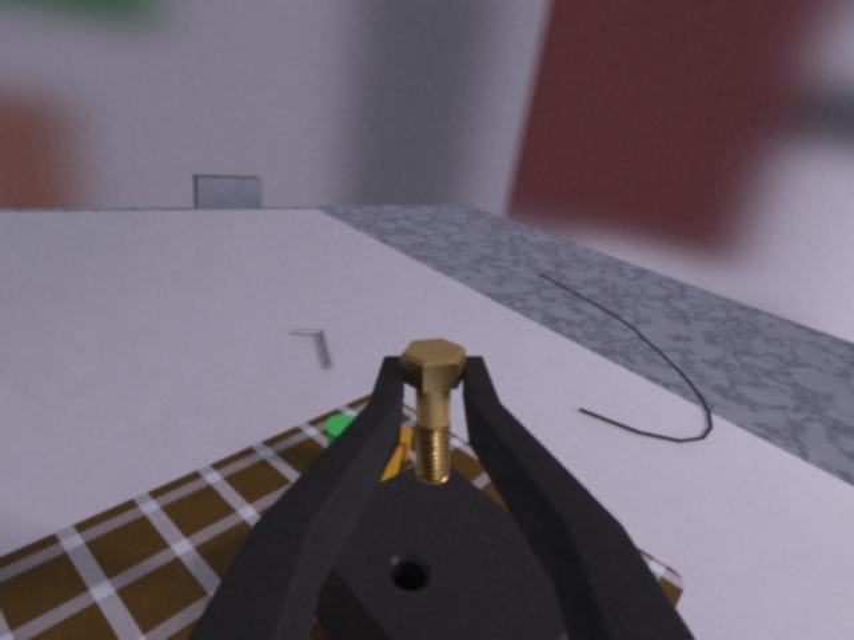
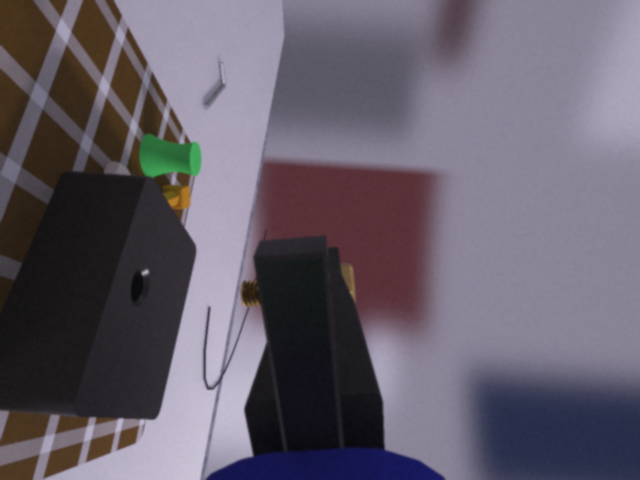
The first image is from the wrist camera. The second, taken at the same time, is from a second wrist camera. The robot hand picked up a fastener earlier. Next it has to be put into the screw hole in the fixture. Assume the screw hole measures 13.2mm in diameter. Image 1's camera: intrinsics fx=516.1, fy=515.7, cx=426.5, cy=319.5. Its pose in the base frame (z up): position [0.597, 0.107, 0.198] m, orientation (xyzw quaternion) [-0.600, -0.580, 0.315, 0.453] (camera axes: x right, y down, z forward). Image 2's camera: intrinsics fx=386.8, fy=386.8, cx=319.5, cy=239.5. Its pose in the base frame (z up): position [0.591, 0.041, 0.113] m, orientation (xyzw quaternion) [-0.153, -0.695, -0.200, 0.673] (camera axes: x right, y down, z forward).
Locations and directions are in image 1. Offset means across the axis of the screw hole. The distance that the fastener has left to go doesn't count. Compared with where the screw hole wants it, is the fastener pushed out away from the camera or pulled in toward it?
Pushed out
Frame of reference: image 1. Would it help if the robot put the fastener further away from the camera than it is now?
No
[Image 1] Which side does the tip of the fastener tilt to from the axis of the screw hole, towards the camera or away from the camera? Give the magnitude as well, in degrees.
Towards, 1 degree
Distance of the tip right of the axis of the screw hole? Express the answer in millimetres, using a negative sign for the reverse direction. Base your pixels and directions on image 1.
+1.8
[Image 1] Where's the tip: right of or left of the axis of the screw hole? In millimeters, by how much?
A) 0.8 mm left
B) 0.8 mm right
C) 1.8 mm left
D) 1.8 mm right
D
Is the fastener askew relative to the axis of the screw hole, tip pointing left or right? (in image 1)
Right
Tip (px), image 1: (432, 474)
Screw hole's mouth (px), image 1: (409, 571)
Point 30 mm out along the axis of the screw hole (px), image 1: (420, 510)
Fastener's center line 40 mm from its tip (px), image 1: (433, 371)
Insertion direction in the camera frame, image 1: [-0.15, 0.91, 0.39]
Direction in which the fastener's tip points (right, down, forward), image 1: [0.00, 0.93, 0.36]
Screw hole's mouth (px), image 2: (140, 286)
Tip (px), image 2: (243, 293)
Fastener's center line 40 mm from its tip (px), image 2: (335, 287)
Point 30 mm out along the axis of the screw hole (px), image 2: (210, 291)
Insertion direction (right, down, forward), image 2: [-1.00, -0.07, 0.01]
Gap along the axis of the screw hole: 43.2 mm
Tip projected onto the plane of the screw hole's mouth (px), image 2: (145, 286)
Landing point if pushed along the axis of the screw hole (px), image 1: (415, 563)
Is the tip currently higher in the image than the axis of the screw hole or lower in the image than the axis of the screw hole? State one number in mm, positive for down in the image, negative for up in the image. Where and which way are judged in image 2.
0.0
